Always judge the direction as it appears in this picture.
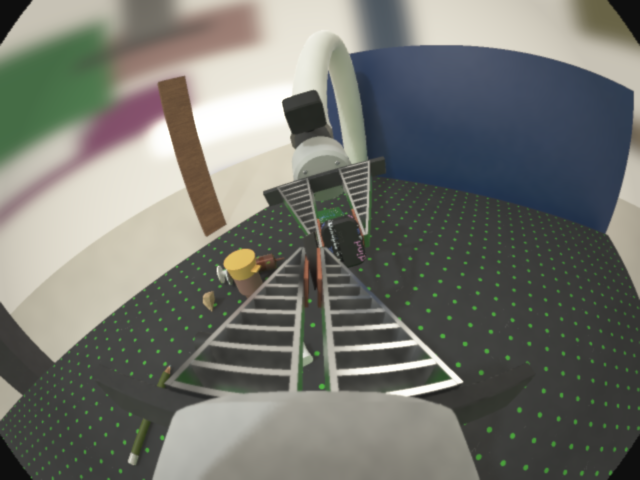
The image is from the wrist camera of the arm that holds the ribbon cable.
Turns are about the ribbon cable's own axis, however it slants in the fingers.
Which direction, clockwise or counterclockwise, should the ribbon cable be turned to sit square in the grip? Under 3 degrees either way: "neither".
clockwise
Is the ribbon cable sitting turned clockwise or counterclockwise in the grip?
counterclockwise
